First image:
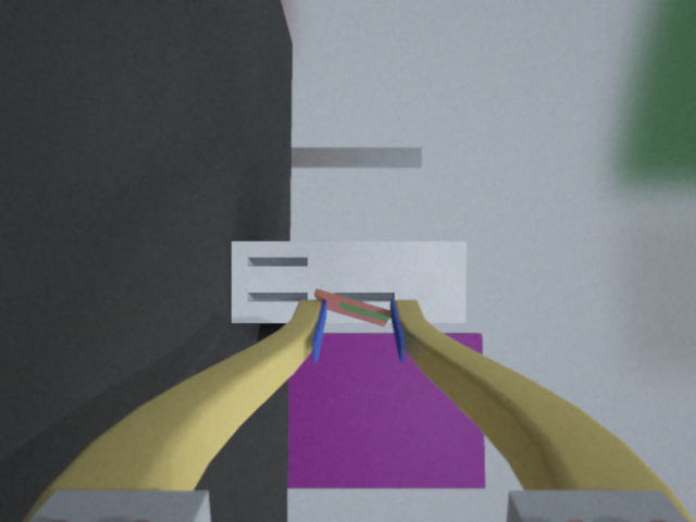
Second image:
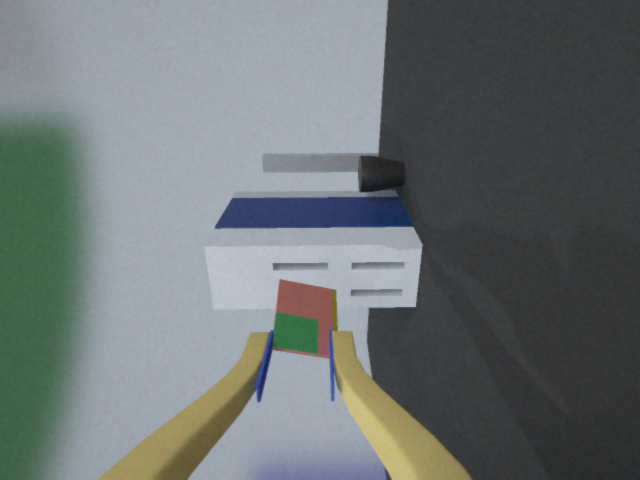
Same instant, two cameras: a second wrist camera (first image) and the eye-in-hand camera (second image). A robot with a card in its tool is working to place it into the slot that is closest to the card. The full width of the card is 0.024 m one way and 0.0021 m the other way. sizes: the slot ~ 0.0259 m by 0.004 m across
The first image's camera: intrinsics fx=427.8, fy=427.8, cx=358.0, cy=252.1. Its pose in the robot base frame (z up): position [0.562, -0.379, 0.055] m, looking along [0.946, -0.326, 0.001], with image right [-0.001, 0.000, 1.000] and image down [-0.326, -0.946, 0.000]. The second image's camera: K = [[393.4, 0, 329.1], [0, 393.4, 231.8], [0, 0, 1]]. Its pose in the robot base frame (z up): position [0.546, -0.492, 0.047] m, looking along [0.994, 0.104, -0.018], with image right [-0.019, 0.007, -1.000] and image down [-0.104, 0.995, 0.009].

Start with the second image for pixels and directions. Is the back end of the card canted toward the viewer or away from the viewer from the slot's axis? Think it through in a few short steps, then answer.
Leading end at (307, 285)
30 mm back along its center line: (305, 348)
If it were straight, that would be at (305, 332)
The difference has a component of 17.8 px away from the viewer
At about 2.28 px/mm, that's 17.8 / 2.28 = 7.8 mm
Its back end leans asin(7.8 / 30) = 15° that way, so its leading end points toward the viewer
=> Away
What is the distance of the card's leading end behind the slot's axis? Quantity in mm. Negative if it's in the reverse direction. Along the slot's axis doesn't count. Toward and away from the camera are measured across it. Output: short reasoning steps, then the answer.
Leading end at (307, 285), slot at (300, 266)
Gap along the axis ≈ 23.2 mm
Pushed straight in, it lands at (309, 258)
Its miss has a component of 8.4 px toward the viewer
Scale that way ≈ 1.87 px/mm
Offset = 8.4 / 1.87 = 4.5 mm
=> -4.5
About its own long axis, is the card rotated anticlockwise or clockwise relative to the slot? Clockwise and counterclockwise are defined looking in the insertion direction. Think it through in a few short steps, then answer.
Across its leading end, its midline runs from (279, 280) to (335, 290)
Matched to the slot, that would run from (278, 286) to (336, 285)
So it's rolled about 17° clockwise
=> Clockwise
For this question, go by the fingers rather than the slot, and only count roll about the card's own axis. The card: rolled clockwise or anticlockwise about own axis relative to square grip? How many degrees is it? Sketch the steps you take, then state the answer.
Across its leading end, its midline runs from (279, 280) to (335, 290)
Square in the fingers, that would run from (278, 286) to (336, 285)
So it's rolled about 16° clockwise
=> 16° clockwise
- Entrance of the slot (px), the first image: (364, 297)
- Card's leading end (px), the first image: (353, 315)
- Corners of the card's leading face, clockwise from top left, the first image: (323, 303), (385, 321), (384, 327), (322, 308)
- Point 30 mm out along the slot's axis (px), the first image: (365, 306)
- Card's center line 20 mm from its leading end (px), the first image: (353, 308)
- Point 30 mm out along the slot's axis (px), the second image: (296, 303)
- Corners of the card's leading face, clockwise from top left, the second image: (279, 278), (336, 289), (334, 292), (278, 282)
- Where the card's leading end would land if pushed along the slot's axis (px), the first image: (354, 306)
